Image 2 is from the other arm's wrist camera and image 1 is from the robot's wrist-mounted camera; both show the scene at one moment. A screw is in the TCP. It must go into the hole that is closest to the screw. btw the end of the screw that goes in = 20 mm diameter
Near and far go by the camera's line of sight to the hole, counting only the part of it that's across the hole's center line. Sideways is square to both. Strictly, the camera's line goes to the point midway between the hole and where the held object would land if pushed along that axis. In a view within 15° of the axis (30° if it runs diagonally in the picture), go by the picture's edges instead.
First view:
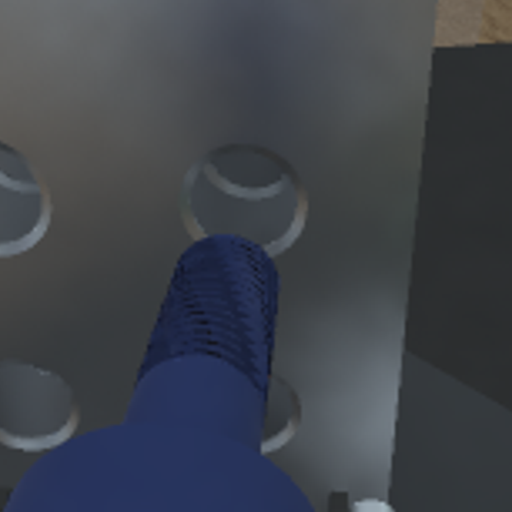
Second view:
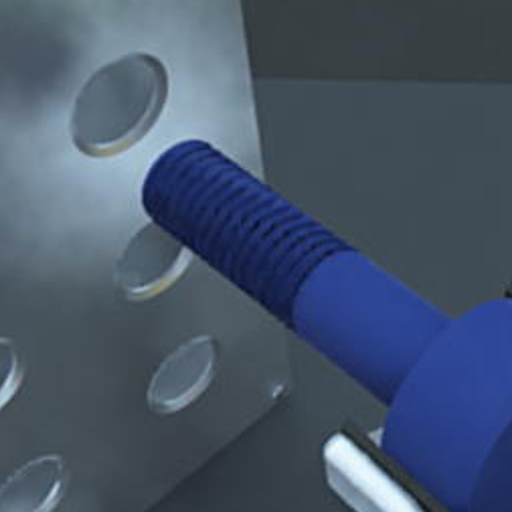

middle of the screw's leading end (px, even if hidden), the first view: (226, 282)
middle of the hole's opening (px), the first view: (243, 205)
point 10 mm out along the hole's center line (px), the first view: (240, 228)
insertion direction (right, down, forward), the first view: [0.01, -0.60, 0.80]
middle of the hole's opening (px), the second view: (120, 106)
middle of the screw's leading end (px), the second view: (178, 180)
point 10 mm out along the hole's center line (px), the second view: (150, 129)
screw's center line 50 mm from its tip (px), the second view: (340, 302)
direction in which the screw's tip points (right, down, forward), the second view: [-0.70, -0.47, 0.53]
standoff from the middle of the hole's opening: 20.3 mm
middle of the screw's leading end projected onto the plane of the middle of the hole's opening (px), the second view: (117, 131)
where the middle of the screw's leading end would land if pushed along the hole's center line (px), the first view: (233, 233)
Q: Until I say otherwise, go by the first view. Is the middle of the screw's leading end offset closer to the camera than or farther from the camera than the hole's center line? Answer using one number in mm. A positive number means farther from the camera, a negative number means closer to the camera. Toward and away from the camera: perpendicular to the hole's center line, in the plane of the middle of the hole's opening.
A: +6.3
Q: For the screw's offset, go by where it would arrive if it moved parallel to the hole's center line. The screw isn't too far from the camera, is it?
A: Yes, it is.
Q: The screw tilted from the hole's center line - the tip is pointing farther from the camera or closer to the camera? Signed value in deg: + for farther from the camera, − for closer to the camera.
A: +5
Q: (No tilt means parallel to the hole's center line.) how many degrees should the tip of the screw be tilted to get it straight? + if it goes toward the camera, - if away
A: +5°
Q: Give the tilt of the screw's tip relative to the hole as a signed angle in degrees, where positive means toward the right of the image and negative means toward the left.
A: +2°
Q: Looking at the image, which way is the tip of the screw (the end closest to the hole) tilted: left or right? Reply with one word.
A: right
